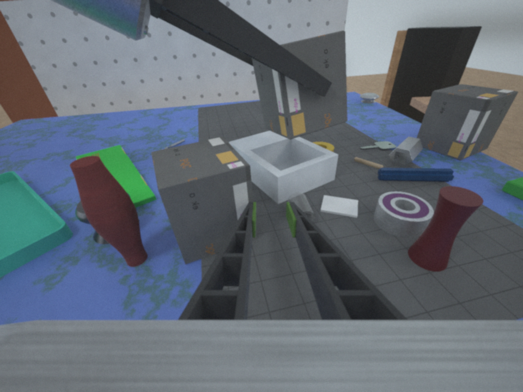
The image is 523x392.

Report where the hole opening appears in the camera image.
(286, 151)
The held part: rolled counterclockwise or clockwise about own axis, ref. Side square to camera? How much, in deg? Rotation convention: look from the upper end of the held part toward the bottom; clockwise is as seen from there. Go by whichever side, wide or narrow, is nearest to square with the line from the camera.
27 degrees counterclockwise
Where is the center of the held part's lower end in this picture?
(303, 125)
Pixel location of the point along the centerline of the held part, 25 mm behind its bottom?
(300, 99)
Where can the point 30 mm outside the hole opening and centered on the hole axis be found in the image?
(287, 124)
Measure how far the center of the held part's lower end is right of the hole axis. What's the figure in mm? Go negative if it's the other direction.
15.6
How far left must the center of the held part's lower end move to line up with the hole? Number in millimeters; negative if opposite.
15.6
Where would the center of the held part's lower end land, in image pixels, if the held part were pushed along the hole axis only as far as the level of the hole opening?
(301, 154)
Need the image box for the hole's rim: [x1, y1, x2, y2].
[249, 137, 326, 170]
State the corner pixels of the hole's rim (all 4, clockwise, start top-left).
(249, 150), (291, 137), (326, 154), (280, 170)
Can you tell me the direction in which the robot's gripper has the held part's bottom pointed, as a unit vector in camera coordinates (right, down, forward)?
[0.21, 0.85, 0.48]
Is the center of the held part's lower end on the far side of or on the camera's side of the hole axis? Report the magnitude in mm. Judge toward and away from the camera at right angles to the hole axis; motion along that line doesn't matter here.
Hard to tell from this view: somewhere between 14.0 mm to the camera's side and 3.0 mm to the camera's side. A closer look or another angle would help.
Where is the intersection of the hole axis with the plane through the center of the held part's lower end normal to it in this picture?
(287, 123)
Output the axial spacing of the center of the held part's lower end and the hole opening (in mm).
30.7
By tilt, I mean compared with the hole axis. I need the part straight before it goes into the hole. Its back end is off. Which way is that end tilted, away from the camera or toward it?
Away from the camera.
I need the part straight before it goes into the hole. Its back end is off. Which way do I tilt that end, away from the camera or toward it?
Toward the camera.
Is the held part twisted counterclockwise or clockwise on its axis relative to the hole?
Clockwise
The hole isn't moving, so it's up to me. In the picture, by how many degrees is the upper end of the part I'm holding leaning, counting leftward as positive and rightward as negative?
10°
